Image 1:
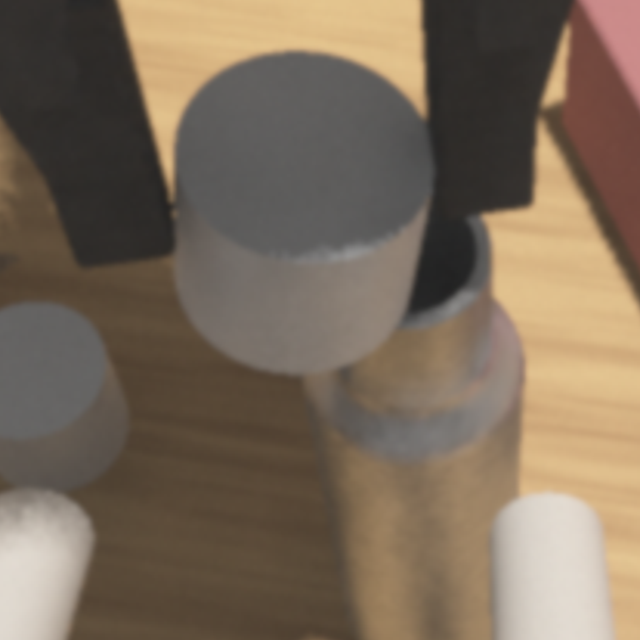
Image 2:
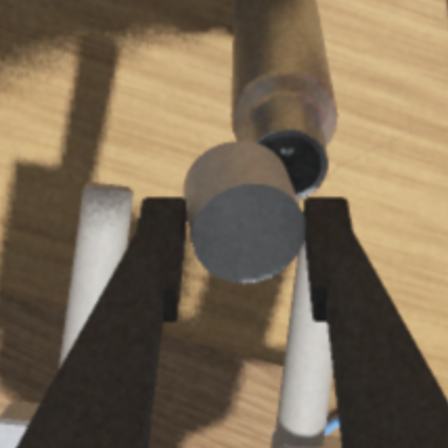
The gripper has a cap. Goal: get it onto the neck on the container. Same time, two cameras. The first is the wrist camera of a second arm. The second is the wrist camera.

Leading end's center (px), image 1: (294, 272)
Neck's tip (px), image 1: (405, 251)
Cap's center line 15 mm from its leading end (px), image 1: (303, 175)
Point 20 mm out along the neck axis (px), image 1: (397, 123)
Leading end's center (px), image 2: (235, 188)
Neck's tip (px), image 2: (287, 166)
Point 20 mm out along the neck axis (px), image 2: (291, 216)
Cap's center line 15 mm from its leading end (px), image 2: (246, 225)
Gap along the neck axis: 4 mm
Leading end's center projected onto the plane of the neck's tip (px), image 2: (235, 179)
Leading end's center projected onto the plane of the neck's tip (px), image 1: (297, 293)
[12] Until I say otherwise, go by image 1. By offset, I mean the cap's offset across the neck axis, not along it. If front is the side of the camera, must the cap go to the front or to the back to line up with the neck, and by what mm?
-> To the back, 3 mm.
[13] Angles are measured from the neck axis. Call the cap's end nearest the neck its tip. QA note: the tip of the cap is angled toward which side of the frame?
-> Left
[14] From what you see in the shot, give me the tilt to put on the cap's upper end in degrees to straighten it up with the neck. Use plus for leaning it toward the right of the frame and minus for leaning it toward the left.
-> -8°
